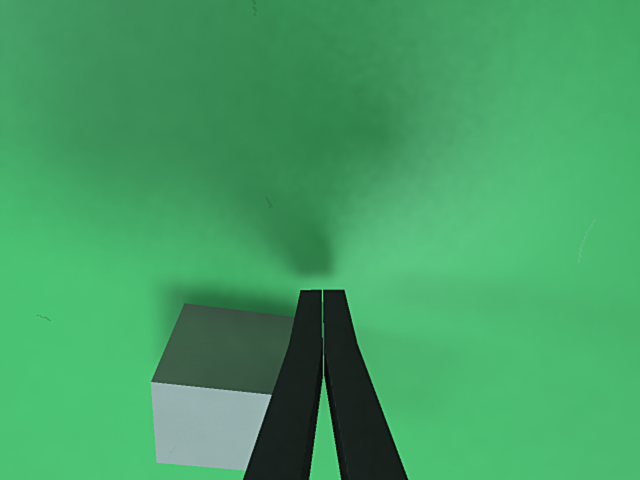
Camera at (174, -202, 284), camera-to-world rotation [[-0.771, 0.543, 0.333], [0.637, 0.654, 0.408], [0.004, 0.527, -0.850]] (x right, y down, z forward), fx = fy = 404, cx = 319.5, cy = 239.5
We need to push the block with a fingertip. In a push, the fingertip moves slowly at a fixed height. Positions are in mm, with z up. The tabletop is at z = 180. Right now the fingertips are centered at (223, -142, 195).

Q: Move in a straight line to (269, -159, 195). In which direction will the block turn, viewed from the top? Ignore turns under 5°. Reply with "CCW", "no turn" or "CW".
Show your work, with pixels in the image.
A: The push goes from (322, 305) to (171, 346).
In the image, it goes mostly left.
The center of mass is at (238, 388).
The push's line passes above the center of mass.
Pushing left, above the center of mass, turns it counterclockwise.
Answer: CCW
